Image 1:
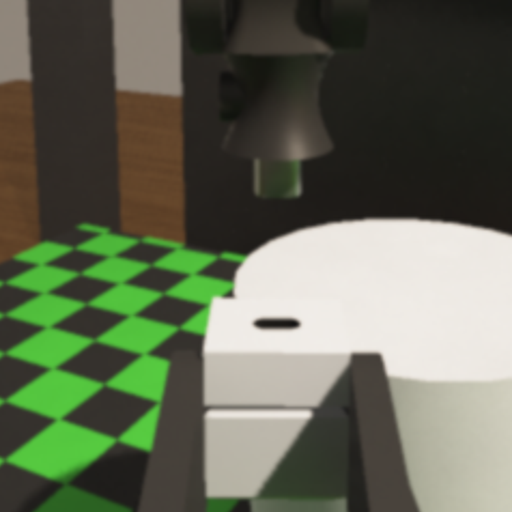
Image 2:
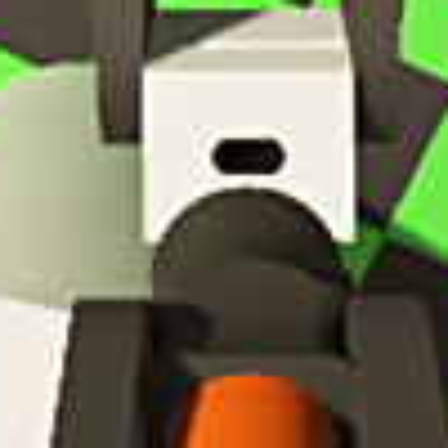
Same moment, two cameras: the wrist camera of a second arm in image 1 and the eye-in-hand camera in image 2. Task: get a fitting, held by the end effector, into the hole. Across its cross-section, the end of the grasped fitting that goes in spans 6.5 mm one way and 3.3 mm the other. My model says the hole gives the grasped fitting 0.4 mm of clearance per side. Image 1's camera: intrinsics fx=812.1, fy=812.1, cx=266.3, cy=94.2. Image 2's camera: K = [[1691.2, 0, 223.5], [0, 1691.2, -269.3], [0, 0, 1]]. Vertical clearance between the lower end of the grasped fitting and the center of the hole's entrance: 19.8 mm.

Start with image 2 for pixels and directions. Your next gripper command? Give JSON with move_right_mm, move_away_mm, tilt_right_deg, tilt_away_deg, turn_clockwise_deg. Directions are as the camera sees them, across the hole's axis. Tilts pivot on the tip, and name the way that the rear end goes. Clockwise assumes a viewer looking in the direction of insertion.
{"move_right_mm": 0.1, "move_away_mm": -0.2, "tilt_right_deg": 0, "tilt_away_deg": 0, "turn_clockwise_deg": 0}
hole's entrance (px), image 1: (276, 323)
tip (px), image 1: (277, 194)
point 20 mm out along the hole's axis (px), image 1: (277, 193)
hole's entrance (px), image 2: (248, 156)
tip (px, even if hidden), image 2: (247, 242)
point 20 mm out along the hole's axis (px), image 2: (248, 240)
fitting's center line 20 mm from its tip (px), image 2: (248, 353)
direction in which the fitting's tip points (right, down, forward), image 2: [0.01, -0.11, 0.99]
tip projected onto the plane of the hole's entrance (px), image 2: (247, 159)
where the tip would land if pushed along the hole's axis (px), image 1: (277, 322)
